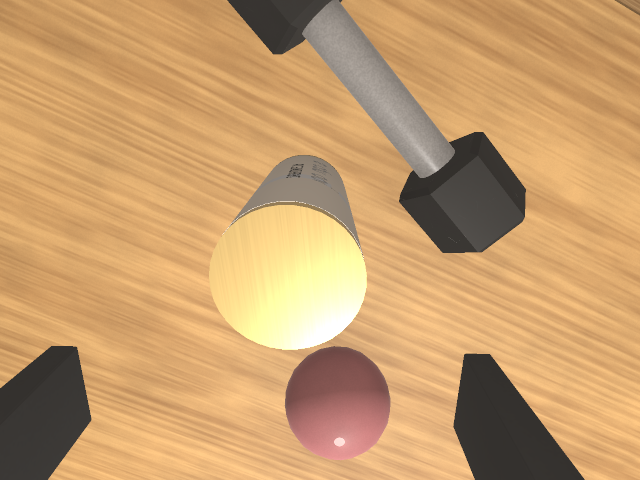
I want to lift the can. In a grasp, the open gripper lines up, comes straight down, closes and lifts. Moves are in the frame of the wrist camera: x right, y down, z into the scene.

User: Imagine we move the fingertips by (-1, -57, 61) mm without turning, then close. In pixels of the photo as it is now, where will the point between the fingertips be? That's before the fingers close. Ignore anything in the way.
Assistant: (288, 172)

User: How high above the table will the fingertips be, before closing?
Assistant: 109 mm

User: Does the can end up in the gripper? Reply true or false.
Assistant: false
